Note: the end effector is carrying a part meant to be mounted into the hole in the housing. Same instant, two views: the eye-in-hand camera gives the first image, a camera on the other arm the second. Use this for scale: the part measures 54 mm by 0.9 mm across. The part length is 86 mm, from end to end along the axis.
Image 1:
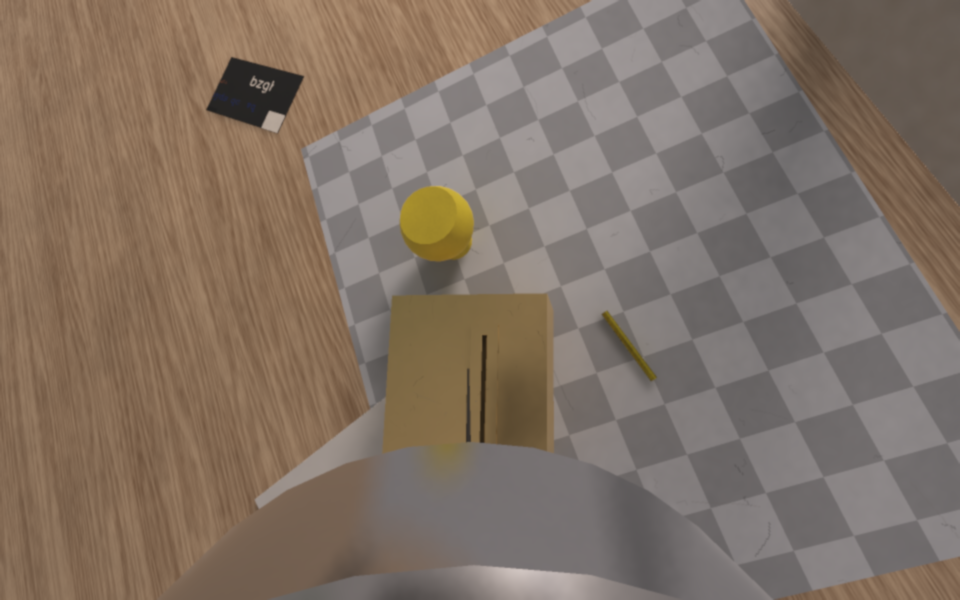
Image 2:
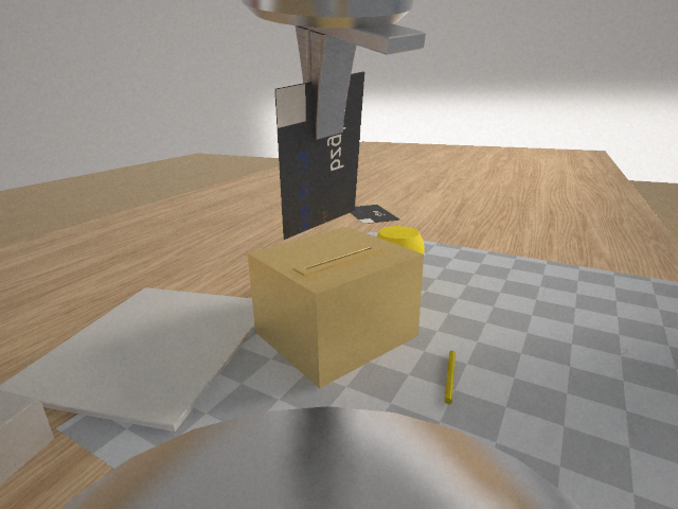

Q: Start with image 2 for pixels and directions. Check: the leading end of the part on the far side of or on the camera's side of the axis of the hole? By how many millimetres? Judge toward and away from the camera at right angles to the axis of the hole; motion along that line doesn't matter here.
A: 8.7 mm to the camera's side
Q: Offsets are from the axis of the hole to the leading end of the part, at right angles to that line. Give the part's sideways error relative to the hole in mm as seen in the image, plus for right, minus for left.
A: -11.9 mm
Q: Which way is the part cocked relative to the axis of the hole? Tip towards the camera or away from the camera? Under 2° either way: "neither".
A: Away
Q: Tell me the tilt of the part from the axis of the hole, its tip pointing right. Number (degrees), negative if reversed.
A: -2.5
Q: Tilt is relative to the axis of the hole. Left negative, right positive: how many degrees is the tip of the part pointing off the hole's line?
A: -2.5°
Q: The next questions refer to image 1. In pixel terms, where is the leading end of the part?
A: [467, 434]
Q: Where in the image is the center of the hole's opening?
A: [482, 392]
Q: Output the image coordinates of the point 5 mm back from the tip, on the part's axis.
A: [467, 438]
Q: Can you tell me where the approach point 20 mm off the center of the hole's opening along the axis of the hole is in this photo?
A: [472, 396]
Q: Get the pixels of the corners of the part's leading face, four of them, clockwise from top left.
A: [467, 371], [469, 371], [467, 497], [464, 497]
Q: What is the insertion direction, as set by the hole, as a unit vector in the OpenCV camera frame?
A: [0.23, 0.15, 0.96]
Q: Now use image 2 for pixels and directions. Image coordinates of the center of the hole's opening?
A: [340, 257]
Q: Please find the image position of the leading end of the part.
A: [320, 224]
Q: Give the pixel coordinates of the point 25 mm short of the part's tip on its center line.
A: [321, 189]
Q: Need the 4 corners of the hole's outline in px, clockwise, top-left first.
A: [304, 268], [369, 247], [372, 248], [306, 269]
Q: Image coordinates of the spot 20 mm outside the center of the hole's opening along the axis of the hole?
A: [339, 228]
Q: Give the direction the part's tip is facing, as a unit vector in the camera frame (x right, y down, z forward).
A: [-0.03, 0.78, 0.63]
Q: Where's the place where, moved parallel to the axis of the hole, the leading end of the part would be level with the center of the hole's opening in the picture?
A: [322, 263]
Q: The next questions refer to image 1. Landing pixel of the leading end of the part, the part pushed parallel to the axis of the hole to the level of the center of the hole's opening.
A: [481, 424]
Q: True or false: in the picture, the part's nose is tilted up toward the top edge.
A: True
